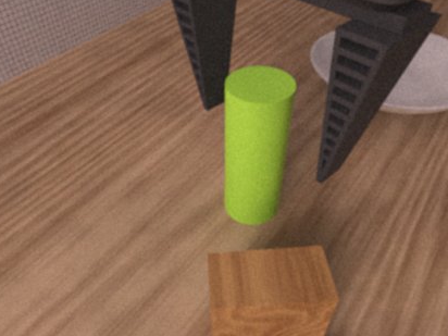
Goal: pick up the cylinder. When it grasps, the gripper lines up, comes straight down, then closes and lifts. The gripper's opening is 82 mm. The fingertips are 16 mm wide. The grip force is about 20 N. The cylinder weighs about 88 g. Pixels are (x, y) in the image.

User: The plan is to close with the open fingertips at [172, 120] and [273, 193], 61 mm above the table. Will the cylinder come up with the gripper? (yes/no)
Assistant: no
